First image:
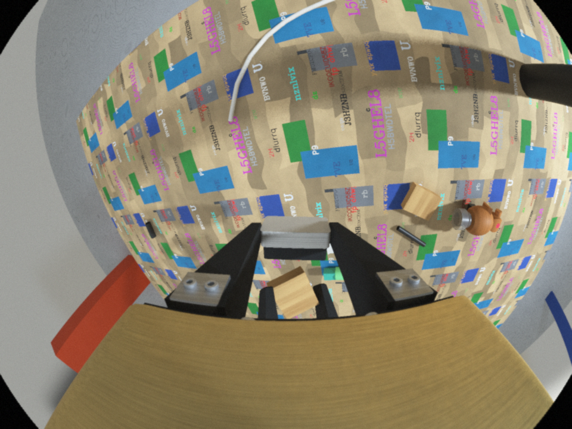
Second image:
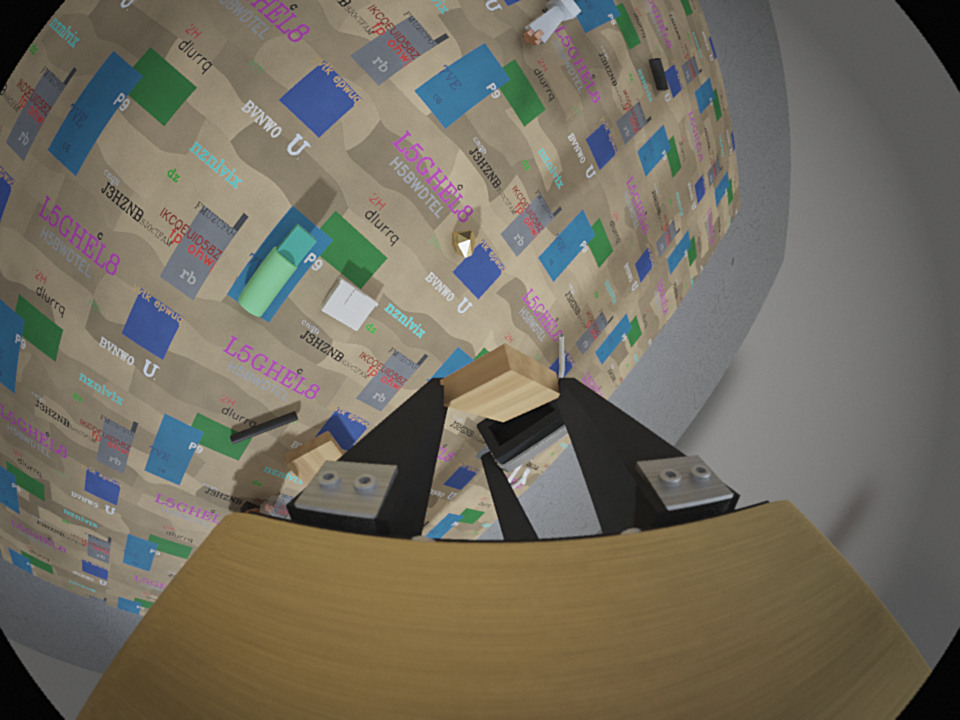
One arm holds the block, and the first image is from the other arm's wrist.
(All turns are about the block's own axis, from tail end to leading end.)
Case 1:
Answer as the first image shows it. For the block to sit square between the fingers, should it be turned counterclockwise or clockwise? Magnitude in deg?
Counterclockwise, 14°

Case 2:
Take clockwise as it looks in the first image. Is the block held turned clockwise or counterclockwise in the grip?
Clockwise

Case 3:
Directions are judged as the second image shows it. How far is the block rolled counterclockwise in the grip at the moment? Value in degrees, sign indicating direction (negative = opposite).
+14
